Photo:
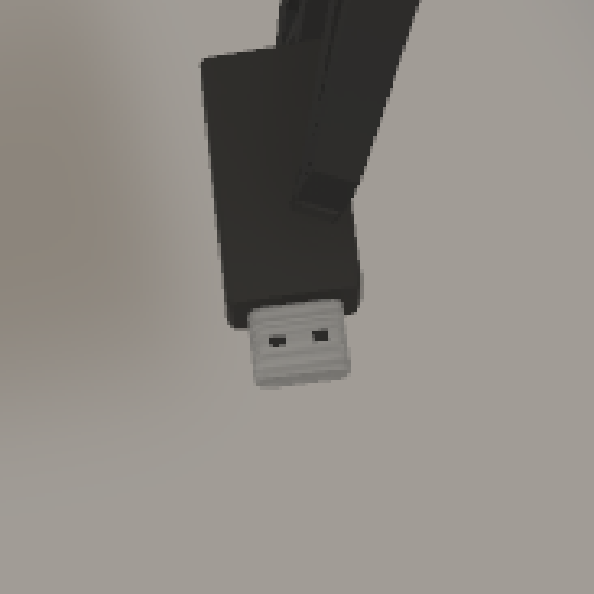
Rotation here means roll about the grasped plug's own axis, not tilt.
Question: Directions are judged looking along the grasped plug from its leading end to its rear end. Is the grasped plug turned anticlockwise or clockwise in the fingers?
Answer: anticlockwise
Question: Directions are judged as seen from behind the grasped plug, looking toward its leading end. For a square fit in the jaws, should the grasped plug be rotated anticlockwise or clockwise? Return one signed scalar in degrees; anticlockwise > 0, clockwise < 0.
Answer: 17
